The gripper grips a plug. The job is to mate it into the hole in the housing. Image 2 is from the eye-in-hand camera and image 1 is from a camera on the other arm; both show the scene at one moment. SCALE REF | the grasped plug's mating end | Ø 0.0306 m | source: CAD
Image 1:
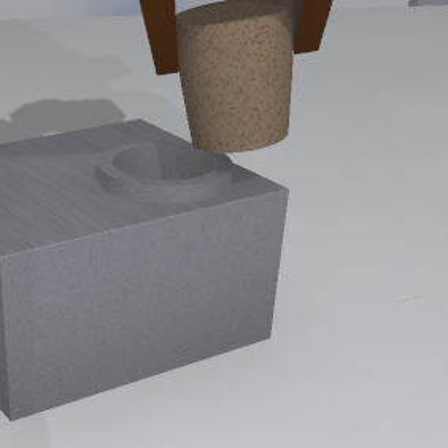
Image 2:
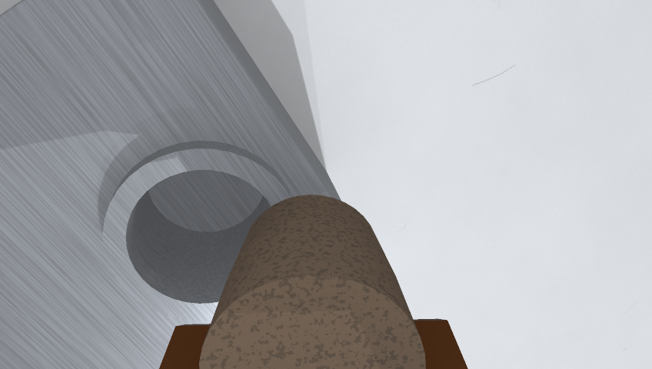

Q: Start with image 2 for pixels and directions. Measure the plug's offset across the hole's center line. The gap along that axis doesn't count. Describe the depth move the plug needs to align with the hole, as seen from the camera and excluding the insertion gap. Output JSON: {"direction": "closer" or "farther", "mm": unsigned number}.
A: {"direction": "closer", "mm": 3.3}
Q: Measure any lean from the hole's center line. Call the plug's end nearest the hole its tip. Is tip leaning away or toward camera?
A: away
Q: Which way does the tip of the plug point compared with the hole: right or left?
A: Right
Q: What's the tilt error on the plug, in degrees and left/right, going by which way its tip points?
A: 8° right
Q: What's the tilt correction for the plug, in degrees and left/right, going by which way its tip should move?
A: 8° left
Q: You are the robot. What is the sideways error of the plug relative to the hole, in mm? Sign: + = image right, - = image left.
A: +20.9 mm
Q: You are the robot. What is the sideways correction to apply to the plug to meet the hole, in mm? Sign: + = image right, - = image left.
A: -20.9 mm
